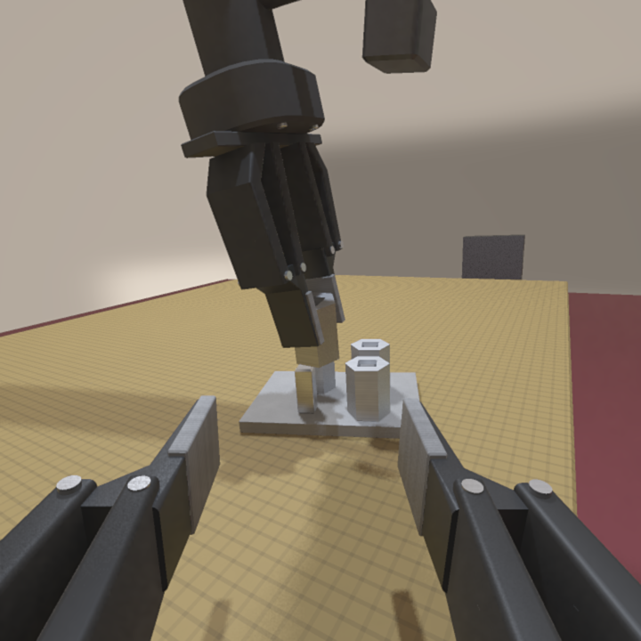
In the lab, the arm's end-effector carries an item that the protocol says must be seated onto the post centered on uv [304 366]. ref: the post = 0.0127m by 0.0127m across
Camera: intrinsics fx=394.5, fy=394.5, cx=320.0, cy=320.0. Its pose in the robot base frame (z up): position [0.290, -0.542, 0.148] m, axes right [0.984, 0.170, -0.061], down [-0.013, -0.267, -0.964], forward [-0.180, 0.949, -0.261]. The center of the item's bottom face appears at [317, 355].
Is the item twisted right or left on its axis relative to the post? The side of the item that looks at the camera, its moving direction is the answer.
Left
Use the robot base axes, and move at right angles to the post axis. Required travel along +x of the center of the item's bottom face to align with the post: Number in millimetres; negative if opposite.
-15.2
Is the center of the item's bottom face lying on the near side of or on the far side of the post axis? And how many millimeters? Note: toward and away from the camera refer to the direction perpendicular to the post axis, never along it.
29.8 mm to the near side
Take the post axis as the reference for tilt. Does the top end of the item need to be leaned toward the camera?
No
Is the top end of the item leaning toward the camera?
Yes
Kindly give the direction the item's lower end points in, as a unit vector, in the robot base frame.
[0.00, 0.18, -0.98]
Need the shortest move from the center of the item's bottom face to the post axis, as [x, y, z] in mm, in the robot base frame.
[-15.2, 27.1, 0.0]
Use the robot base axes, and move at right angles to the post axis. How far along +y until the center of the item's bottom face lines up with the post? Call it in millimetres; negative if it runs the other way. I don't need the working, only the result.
27.1
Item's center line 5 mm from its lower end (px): [316, 348]
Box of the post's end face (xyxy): [295, 363, 313, 369]
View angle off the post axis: 68°
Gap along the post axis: 18.3 mm
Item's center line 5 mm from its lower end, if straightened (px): [316, 348]
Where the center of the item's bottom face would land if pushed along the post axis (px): [319, 382]
